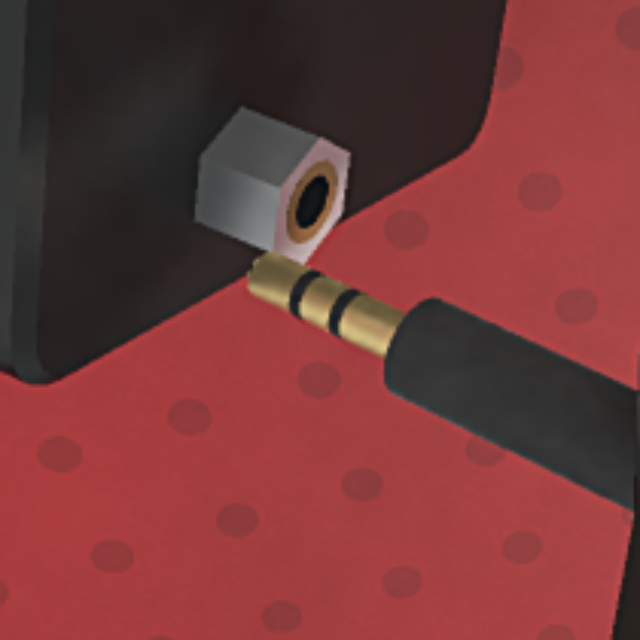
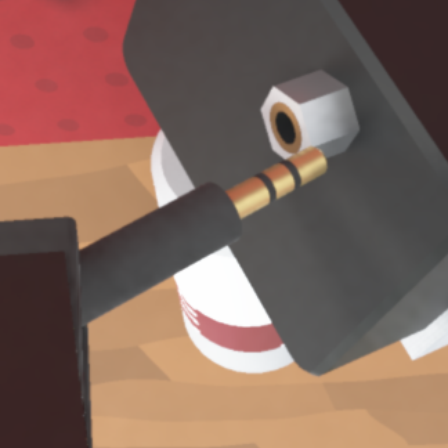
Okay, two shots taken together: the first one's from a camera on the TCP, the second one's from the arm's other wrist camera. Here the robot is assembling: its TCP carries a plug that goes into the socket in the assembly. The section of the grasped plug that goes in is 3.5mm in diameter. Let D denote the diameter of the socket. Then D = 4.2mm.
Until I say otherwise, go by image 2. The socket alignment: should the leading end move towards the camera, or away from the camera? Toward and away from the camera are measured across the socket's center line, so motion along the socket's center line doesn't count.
away
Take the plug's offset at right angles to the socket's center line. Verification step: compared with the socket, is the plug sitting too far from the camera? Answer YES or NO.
NO
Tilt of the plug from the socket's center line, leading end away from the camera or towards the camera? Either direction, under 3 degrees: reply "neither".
neither
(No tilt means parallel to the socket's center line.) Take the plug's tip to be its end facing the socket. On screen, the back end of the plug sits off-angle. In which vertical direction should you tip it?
Up
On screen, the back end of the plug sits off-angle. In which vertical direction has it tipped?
Down
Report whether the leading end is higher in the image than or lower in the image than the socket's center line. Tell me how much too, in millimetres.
lower, 4.7 mm
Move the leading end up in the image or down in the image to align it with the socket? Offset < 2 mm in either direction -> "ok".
up
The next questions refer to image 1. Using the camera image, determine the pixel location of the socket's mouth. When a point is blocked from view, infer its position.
(312, 201)
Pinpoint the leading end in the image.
(259, 271)
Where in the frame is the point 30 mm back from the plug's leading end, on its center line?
(613, 440)
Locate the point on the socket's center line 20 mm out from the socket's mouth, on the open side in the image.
(553, 298)
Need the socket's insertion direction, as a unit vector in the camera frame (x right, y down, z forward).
[-0.90, -0.35, 0.26]
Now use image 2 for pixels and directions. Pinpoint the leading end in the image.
(319, 158)
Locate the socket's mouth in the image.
(285, 127)
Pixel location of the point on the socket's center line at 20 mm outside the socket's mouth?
(137, 182)
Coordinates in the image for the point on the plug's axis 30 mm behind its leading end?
(100, 277)
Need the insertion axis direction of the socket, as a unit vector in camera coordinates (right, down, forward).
[0.90, -0.33, 0.29]
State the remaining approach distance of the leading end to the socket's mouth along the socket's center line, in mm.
0.3 mm
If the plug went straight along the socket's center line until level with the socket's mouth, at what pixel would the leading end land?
(321, 157)
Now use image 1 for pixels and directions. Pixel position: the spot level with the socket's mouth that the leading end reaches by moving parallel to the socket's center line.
(256, 270)
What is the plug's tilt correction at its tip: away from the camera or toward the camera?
The tip needs 6° toward the camera.
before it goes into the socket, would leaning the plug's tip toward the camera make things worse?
no
